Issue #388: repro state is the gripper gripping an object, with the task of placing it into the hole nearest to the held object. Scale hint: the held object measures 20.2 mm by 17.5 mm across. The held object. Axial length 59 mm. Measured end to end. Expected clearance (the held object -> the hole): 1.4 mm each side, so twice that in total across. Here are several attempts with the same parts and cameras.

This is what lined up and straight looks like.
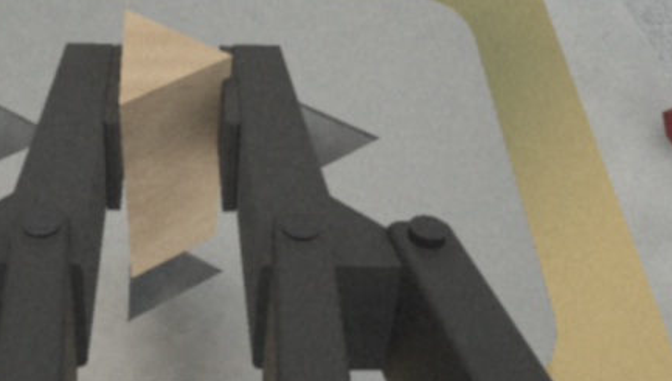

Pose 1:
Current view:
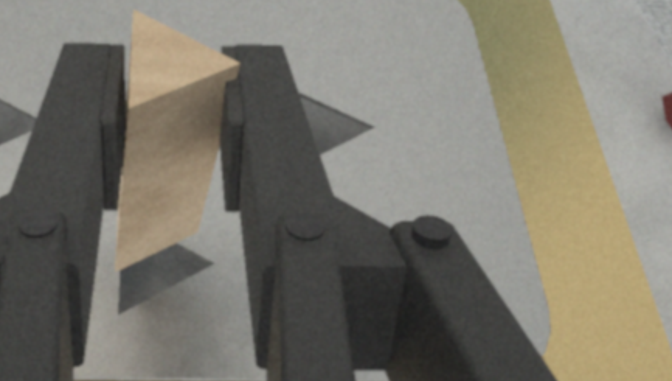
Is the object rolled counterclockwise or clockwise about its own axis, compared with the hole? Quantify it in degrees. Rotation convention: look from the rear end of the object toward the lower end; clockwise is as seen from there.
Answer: 0 degrees
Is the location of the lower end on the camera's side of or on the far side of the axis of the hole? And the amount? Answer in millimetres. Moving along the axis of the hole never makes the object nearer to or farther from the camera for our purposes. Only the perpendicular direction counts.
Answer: 1.4 mm to the far side
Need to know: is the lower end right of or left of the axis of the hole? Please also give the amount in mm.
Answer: 1.4 mm left
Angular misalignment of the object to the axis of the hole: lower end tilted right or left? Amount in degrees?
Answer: 5 degrees left
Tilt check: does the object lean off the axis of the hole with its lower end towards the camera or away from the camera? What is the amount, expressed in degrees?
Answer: 0 degrees
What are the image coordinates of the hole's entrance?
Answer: [151, 262]
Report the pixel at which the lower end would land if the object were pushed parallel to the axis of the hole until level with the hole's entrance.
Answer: [145, 257]

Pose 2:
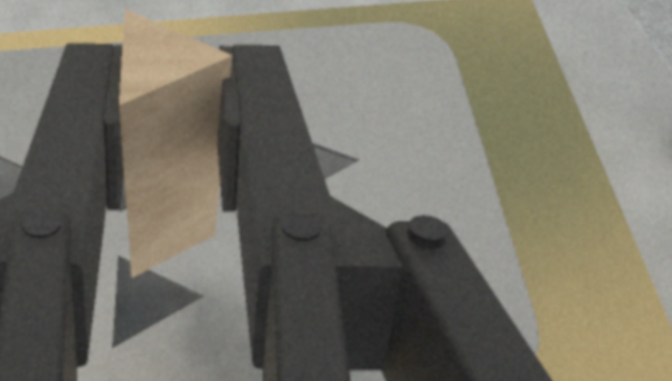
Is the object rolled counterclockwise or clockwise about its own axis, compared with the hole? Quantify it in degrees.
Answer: 0 degrees
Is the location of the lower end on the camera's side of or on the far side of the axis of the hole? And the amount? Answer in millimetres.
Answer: 1.9 mm to the camera's side
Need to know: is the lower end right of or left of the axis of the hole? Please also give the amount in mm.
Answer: 6.9 mm right
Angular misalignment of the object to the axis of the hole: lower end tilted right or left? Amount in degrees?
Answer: 5 degrees left
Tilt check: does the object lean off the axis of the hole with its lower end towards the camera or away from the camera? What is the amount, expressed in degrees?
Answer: 6 degrees away
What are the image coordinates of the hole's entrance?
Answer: [144, 298]
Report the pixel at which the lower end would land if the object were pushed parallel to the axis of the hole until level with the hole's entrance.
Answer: [174, 298]

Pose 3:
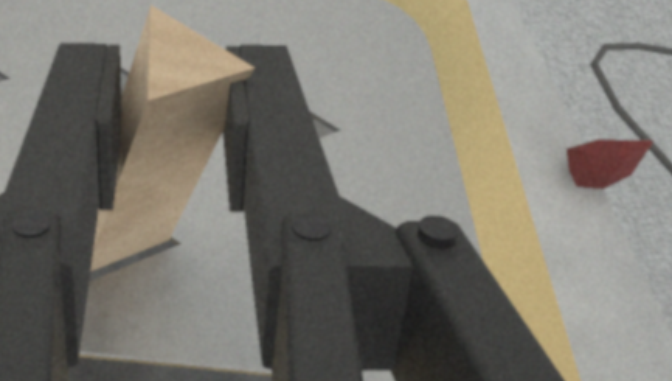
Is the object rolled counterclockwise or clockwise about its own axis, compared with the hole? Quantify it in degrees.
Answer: 0 degrees
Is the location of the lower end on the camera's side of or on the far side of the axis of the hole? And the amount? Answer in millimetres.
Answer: 0.4 mm to the far side
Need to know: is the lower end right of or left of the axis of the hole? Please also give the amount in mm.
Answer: 0.3 mm left
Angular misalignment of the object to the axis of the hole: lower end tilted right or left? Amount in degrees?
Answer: 0 degrees
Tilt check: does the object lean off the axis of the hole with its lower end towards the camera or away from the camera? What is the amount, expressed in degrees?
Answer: 0 degrees
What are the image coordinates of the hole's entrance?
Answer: [116, 235]
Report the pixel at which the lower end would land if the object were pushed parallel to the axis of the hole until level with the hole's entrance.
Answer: [115, 233]

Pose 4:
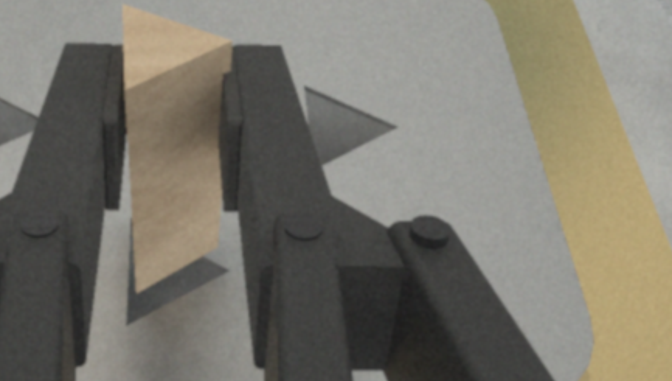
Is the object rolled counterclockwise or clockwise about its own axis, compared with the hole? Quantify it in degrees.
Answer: 4 degrees counterclockwise
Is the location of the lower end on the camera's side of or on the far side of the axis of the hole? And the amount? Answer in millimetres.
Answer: 2.8 mm to the far side
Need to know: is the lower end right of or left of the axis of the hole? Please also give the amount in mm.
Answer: 0.1 mm right
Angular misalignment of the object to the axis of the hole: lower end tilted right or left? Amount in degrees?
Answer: 0 degrees
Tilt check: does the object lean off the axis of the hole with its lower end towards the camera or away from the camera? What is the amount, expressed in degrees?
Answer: 6 degrees towards
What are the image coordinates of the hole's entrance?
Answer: [162, 269]
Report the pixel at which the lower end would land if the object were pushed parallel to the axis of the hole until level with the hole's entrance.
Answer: [162, 257]

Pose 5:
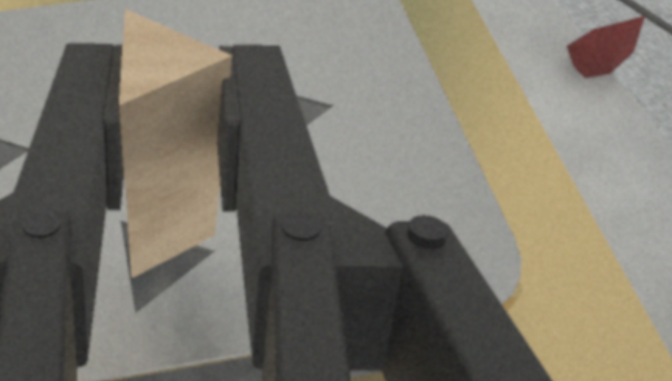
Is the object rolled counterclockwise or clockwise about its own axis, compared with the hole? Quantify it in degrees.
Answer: 11 degrees clockwise
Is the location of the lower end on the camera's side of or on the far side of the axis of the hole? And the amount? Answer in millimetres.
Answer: 6.1 mm to the camera's side
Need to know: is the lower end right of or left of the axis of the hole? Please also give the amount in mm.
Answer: 0.9 mm right
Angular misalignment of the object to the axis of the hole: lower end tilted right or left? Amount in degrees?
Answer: 0 degrees
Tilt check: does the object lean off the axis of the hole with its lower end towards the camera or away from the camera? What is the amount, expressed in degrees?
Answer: 0 degrees
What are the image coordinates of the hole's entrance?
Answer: [157, 260]
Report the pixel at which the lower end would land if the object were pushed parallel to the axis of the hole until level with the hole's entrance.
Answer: [161, 283]

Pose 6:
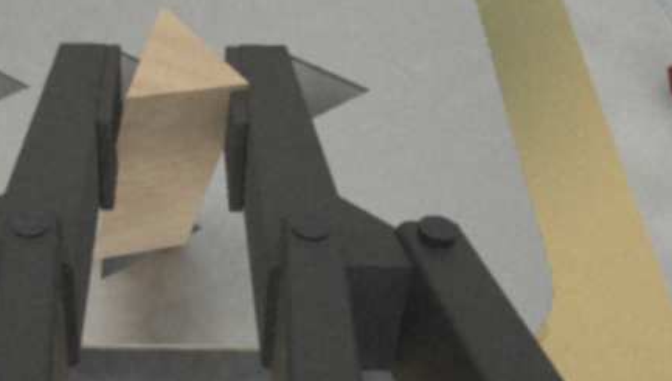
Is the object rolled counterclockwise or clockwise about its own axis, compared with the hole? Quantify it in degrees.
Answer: 15 degrees clockwise
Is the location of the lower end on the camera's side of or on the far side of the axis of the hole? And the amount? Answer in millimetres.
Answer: 0.9 mm to the camera's side
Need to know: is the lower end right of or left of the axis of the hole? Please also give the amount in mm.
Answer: 0.6 mm left
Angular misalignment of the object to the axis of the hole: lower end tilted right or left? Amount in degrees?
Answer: 9 degrees left
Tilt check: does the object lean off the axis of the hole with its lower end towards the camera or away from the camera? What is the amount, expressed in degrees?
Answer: 1 degree away
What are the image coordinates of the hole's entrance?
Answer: [136, 227]
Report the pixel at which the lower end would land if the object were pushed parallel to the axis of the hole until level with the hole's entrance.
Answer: [134, 231]

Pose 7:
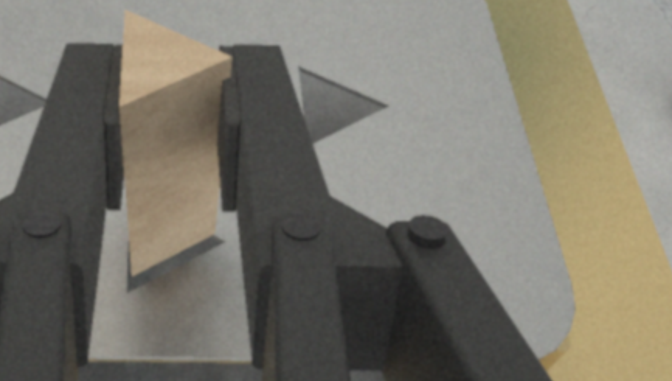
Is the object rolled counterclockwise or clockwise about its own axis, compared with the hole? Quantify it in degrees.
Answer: 0 degrees
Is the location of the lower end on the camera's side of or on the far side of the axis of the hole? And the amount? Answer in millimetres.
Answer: 0.8 mm to the camera's side
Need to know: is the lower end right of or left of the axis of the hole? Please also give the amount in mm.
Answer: 0.1 mm left
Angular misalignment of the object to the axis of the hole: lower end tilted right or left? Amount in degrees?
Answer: 0 degrees
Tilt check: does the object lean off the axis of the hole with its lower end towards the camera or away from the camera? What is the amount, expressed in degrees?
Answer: 0 degrees
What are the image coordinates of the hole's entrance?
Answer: [161, 241]
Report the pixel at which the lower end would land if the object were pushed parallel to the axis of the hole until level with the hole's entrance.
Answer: [160, 244]
